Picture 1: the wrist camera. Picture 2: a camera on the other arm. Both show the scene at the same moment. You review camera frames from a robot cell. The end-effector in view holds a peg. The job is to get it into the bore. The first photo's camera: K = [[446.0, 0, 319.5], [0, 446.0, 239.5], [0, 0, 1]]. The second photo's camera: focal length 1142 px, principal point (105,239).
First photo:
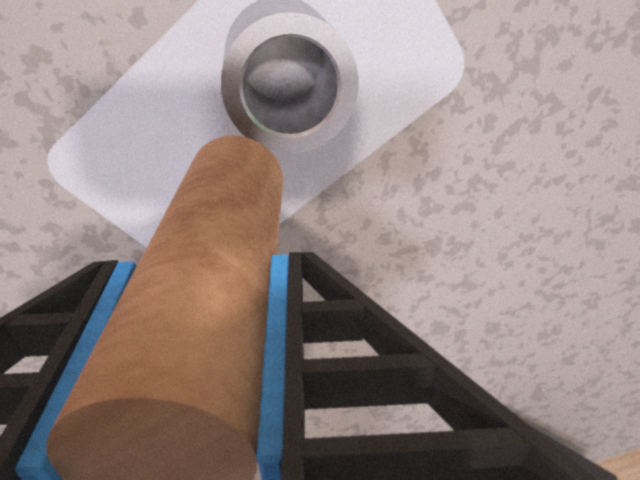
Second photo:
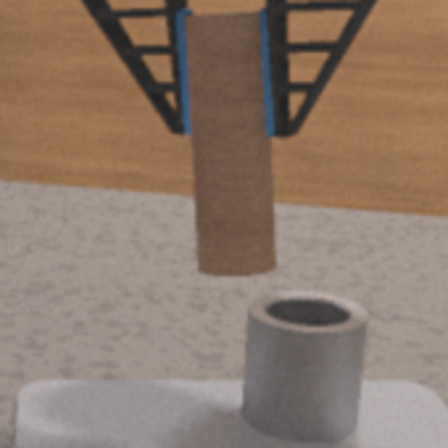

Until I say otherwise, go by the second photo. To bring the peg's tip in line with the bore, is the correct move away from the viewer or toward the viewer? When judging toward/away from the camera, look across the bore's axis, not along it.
Away
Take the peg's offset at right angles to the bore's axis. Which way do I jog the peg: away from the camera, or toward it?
away
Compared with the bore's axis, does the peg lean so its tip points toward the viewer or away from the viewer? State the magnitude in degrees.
Toward, 4°
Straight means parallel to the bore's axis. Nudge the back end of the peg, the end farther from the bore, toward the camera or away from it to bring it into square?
Toward the camera
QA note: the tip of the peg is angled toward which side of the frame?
Right
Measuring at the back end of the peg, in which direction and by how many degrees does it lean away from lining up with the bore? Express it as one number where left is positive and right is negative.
+6°
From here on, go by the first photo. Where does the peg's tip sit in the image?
(237,179)
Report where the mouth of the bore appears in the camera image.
(291,89)
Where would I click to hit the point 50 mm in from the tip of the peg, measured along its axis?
(179,379)
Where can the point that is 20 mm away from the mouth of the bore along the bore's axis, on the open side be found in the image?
(301,121)
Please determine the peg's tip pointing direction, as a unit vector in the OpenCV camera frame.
[-0.03, -0.55, 0.83]
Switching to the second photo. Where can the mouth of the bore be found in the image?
(307,310)
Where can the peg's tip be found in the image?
(236,267)
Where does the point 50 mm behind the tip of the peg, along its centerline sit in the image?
(228,55)
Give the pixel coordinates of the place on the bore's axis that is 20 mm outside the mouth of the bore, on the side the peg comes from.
(313,232)
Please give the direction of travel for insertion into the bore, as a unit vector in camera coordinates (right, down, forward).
[-0.02, 0.96, 0.29]
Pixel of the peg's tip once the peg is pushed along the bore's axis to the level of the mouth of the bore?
(233,315)
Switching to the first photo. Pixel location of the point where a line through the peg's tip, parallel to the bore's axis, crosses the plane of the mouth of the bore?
(237,155)
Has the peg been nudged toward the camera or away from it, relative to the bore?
Away from it
